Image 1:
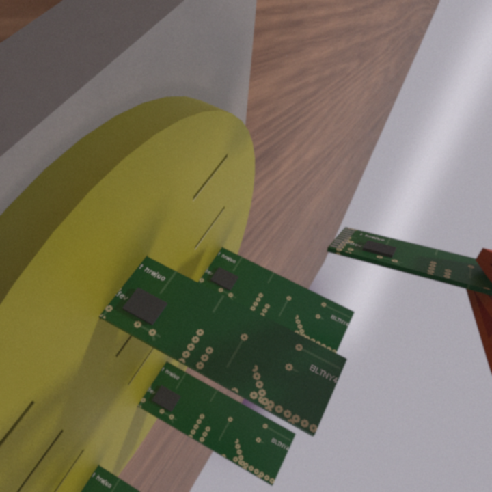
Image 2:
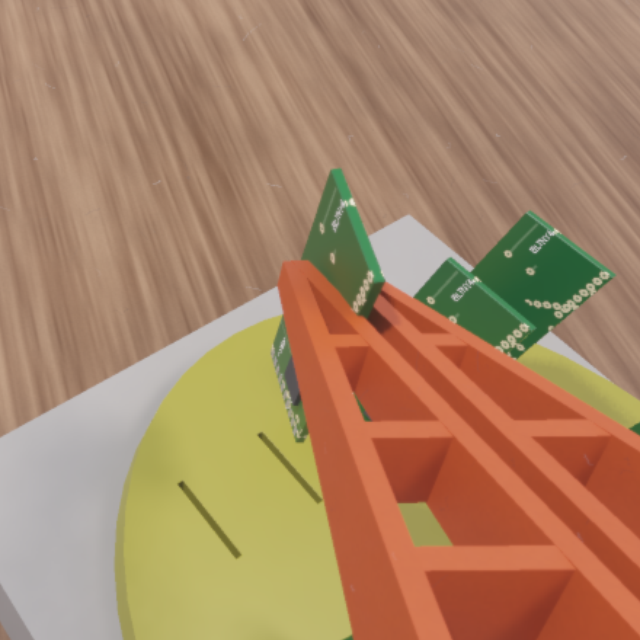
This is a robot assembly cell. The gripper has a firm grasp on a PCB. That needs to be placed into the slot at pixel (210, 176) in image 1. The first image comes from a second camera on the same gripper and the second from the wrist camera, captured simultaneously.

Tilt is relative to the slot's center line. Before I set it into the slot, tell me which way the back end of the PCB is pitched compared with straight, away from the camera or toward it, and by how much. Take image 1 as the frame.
Toward the camera by 9°

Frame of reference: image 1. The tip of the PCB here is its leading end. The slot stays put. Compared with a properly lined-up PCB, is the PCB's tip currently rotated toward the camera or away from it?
The tip is rotated 9° away from the camera.

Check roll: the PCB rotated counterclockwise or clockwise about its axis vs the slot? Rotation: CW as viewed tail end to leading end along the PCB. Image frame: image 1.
clockwise

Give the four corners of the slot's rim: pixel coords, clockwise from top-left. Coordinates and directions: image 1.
(227, 153), (227, 157), (193, 200), (193, 196)

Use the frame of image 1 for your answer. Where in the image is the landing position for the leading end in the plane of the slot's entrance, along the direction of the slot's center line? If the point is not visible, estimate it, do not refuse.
(220, 185)

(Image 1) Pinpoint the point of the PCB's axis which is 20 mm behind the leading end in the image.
(397, 254)

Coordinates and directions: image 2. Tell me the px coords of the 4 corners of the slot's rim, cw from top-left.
(177, 483), (183, 480), (242, 554), (236, 558)

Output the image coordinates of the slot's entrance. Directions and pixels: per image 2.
(209, 518)

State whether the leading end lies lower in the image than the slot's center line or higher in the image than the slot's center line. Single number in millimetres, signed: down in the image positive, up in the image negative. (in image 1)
1.4

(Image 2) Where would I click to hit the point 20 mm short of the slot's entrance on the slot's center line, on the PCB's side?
(234, 488)

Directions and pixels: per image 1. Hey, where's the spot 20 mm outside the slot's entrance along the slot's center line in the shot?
(266, 201)

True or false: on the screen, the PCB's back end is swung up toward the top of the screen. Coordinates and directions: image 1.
True

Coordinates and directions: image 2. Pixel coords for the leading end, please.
(286, 396)

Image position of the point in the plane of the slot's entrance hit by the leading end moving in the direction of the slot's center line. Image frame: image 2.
(223, 474)

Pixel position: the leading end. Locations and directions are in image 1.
(336, 238)

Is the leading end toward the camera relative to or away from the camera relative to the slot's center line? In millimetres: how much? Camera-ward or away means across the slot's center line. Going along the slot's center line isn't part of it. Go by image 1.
13.1 mm away

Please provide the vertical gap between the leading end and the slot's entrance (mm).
44.0

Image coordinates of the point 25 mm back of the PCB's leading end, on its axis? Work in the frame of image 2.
(307, 345)
